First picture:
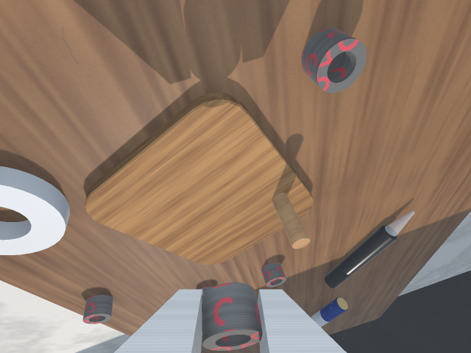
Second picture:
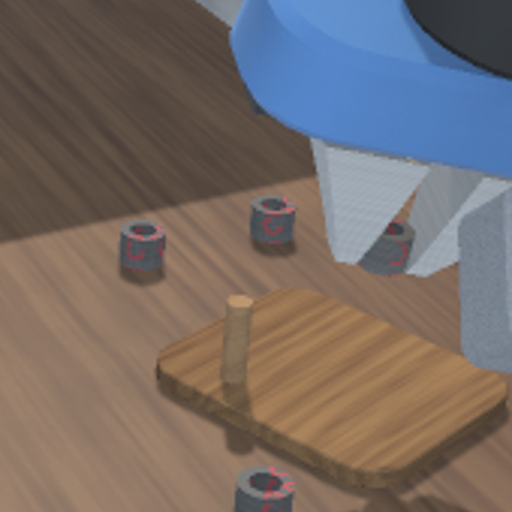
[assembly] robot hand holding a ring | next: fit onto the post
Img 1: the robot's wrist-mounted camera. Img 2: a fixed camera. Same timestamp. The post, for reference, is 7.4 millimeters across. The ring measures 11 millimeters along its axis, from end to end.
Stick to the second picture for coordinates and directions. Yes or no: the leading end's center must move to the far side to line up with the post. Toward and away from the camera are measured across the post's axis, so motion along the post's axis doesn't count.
yes
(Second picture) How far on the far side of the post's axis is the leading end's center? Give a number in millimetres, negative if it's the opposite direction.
-4
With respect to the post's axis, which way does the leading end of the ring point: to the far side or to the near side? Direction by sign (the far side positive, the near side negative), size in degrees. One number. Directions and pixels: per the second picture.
0
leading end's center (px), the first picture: [228, 295]
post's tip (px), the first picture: [301, 243]
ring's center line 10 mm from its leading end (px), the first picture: [232, 336]
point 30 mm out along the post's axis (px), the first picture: [341, 327]
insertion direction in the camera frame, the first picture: [-0.23, -0.69, 0.69]
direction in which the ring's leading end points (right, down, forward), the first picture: [-0.12, -0.67, 0.74]
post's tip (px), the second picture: [240, 301]
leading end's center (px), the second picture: [379, 262]
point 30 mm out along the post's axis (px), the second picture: [249, 203]
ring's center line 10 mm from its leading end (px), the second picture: [387, 230]
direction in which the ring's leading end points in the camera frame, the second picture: [-0.18, 0.90, 0.39]
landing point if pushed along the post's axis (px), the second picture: [371, 323]
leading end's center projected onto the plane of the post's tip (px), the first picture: [216, 237]
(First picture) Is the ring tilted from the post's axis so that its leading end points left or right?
right
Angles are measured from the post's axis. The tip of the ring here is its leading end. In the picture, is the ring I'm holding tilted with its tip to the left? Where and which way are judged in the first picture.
No
